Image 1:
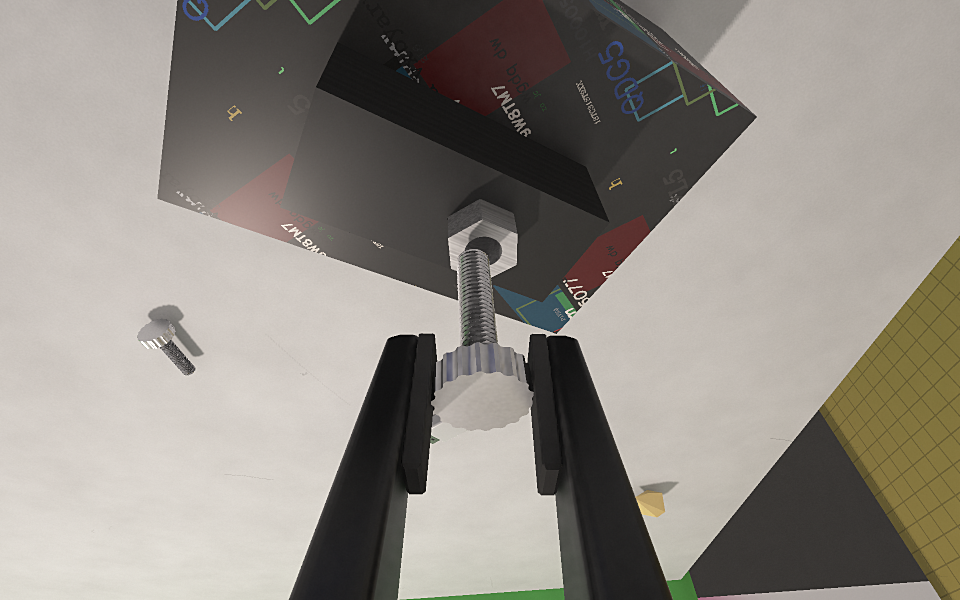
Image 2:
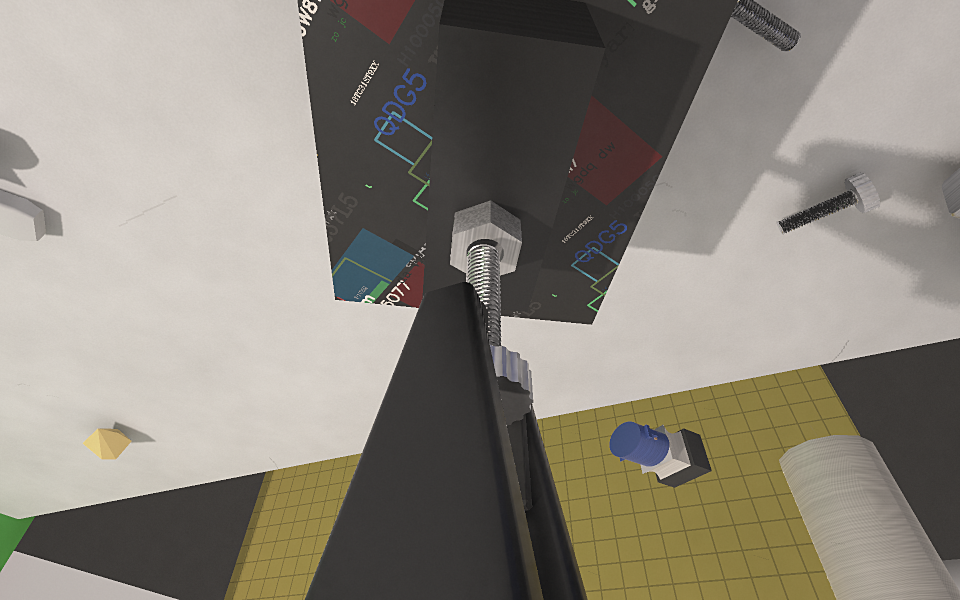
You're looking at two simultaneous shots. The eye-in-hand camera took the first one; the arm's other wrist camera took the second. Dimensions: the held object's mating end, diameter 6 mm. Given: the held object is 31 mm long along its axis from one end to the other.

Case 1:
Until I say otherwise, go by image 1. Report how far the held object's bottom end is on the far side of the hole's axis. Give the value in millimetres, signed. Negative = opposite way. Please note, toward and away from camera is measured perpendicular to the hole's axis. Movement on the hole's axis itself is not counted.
-0.6
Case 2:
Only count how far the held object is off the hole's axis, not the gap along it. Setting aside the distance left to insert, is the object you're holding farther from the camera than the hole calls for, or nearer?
Nearer
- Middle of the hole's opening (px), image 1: (483, 251)
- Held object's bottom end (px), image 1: (472, 260)
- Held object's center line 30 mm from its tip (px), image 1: (482, 397)
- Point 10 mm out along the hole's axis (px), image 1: (486, 287)
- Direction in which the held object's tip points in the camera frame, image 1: [-0.06, -0.70, 0.72]
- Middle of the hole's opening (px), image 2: (485, 253)
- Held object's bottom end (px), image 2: (483, 255)
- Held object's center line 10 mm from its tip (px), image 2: (482, 294)
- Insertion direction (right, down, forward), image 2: [0.02, -0.72, 0.69]
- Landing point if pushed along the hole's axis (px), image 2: (483, 244)
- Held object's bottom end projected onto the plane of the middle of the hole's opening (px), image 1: (472, 250)
